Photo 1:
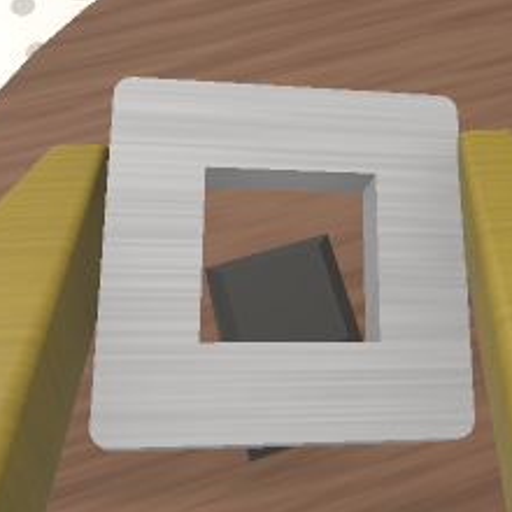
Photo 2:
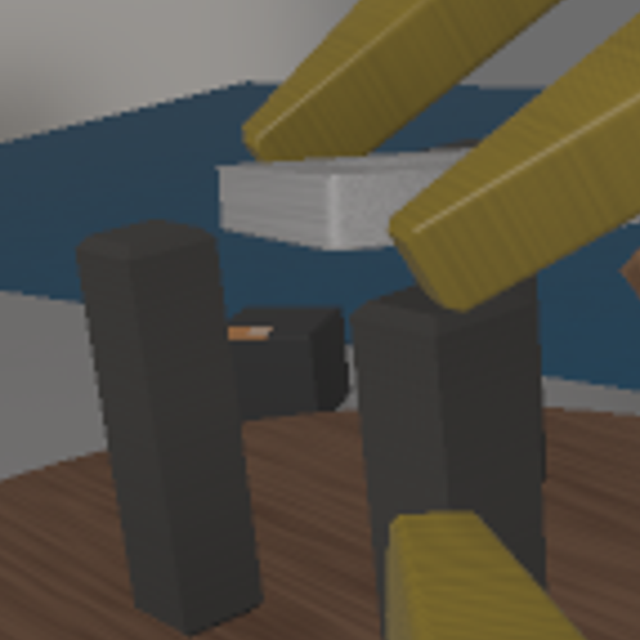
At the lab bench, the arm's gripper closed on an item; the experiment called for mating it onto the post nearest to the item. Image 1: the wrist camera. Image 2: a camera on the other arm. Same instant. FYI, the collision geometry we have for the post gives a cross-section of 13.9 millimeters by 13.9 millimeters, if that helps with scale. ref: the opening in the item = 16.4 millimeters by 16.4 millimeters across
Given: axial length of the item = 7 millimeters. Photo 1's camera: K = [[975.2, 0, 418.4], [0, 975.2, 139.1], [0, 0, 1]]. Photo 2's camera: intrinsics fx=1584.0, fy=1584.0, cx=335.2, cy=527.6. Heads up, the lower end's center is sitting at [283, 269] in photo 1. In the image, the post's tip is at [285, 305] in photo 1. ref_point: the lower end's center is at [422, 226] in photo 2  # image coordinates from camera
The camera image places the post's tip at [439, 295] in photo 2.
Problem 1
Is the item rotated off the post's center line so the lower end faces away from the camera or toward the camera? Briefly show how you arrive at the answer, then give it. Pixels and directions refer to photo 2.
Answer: If it were straight, the item would be seen about 77° from end-on
It's seen about 85° from end-on
Its back end leans 85 - 77 = 8° away from the camera, so its lower end points toward the camera
=> Toward
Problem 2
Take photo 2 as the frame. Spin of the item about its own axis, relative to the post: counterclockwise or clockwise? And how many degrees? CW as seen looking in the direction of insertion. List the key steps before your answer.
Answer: Across its lower end, its midline runs from [269, 239] to [564, 213]
Matched to the post, that would run from [292, 242] to [537, 211]
So it's rolled about 16° clockwise
=> Clockwise, 16°
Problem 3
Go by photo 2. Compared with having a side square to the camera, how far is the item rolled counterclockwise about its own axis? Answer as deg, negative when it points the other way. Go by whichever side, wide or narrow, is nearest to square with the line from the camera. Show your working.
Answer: Across its lower end, its midline runs from [269, 239] to [564, 213]
Square to the camera, that would run from [260, 233] to [585, 218]
So it's rolled about 25° counterclockwise
=> 25
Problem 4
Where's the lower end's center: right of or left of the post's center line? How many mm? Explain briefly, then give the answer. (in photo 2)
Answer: Lower end at [422, 226], post at [439, 295]
Gap along the axis ≈ 7.8 mm
Pushed straight on, it lands at [427, 298]
Its miss has a component of 11.5 px left
Scale that way ≈ 9.41 px/mm
Offset = 11.5 / 9.41 = 1.2 mm
=> Left, 1.2 mm
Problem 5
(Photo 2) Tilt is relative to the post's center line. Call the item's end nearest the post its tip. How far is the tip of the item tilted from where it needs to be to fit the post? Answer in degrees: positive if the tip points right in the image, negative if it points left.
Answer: -2°
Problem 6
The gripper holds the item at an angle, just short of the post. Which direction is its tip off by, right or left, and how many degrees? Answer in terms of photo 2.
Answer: Left, 2 degrees
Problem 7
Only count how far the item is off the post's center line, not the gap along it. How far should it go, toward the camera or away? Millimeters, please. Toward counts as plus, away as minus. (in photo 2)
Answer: -0.8 mm
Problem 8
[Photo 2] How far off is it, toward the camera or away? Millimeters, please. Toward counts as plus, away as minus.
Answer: +0.8 mm
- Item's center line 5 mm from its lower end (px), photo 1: [289, 258]
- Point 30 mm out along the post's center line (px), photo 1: [289, 199]
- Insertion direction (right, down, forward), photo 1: [-0.13, 0.43, 0.89]
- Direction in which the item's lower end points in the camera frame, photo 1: [-0.24, 0.34, 0.91]
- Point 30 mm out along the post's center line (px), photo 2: [416, 2]
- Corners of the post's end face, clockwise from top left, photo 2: [368, 300], [442, 276], [511, 290], [435, 315]
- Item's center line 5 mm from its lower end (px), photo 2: [420, 177]
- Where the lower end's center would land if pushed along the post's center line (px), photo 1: [282, 291]
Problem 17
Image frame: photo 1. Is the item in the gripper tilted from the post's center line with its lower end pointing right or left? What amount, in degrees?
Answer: Left, 6°
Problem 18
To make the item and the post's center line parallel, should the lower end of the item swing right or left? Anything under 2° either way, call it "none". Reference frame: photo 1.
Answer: Right
